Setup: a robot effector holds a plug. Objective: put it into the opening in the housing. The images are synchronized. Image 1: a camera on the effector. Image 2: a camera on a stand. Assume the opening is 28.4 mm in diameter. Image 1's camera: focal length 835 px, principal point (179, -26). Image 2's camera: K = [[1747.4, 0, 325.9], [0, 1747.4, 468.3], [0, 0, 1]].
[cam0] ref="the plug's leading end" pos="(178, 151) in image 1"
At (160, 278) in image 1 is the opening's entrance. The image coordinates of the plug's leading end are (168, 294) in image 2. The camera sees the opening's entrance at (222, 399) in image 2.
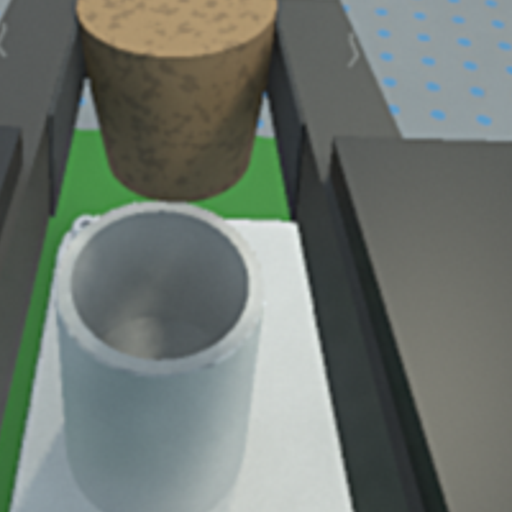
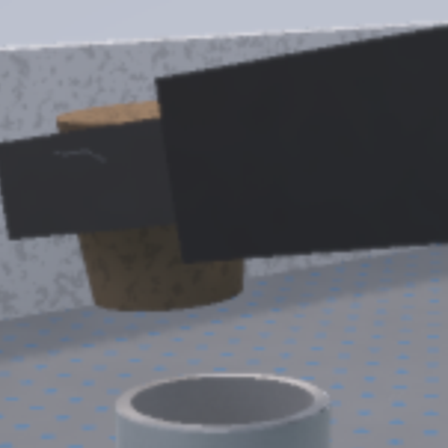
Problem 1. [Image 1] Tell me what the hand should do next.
Swing the plug's top 2° right and 2° toward the camera, pivoting on its bottom. Shift the plug 0.0022 m left and 0.0138 m toward the camera. Then push it straight in.
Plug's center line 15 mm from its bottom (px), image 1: (177, 76)
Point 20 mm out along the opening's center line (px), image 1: (163, 187)
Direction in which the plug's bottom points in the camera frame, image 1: [0.01, 0.88, 0.48]
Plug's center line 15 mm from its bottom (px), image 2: (159, 200)
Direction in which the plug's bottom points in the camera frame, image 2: [0.06, 0.95, 0.31]
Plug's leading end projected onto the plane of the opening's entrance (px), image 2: (171, 381)
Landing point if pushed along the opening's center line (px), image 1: (176, 212)
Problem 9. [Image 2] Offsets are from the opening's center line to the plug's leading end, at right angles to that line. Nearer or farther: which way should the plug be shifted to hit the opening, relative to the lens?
Nearer
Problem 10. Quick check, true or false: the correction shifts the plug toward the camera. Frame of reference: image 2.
True
